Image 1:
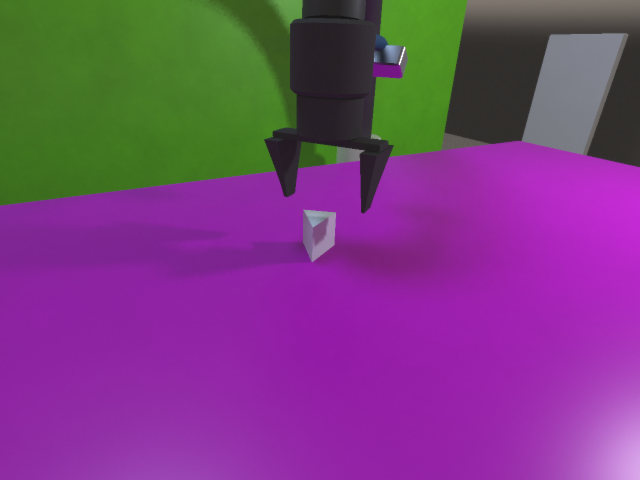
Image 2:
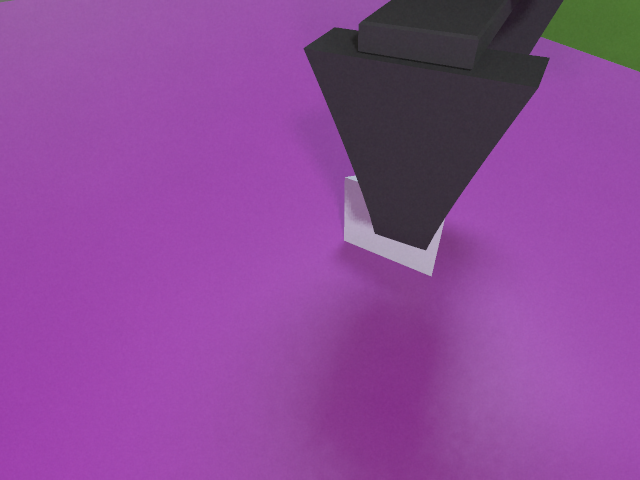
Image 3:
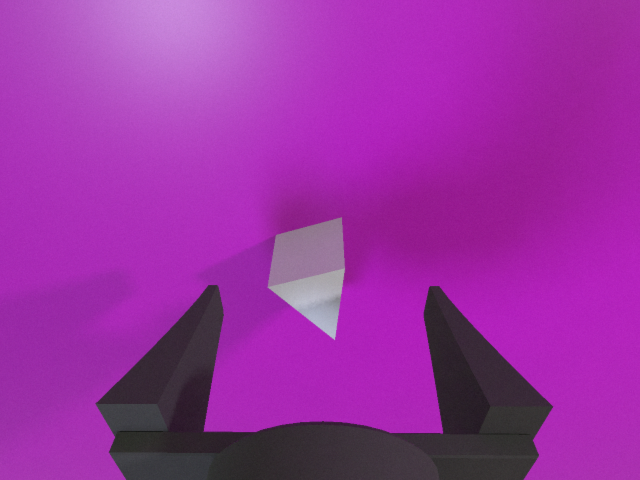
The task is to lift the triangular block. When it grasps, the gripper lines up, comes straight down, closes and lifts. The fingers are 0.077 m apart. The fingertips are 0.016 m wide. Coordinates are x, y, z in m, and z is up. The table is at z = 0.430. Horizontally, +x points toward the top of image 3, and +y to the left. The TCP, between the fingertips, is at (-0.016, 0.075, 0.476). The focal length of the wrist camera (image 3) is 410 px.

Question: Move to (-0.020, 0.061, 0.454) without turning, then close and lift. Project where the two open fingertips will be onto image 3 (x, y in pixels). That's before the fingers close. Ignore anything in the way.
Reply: (264, 269) and (446, 270)

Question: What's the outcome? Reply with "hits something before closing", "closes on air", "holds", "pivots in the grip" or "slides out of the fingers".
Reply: holds
